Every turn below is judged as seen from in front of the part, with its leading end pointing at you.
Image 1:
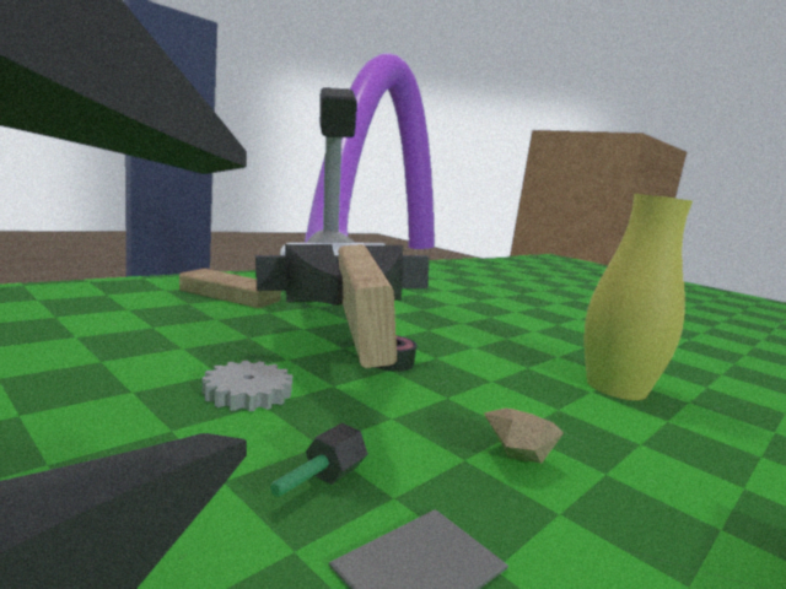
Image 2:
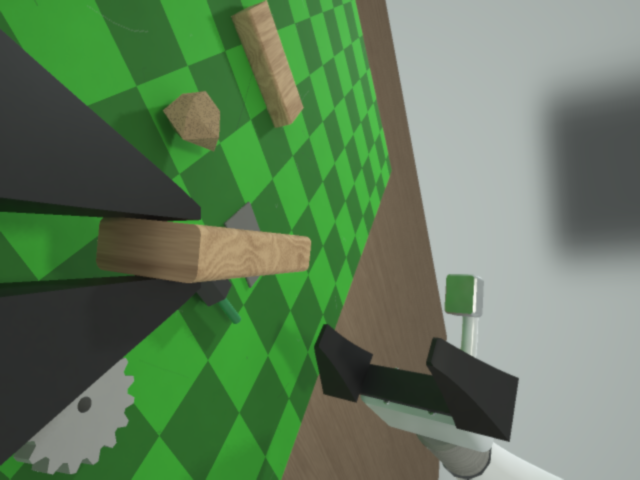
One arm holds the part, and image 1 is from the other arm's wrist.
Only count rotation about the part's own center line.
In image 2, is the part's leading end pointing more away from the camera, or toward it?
Away

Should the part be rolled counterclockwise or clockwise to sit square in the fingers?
Clockwise
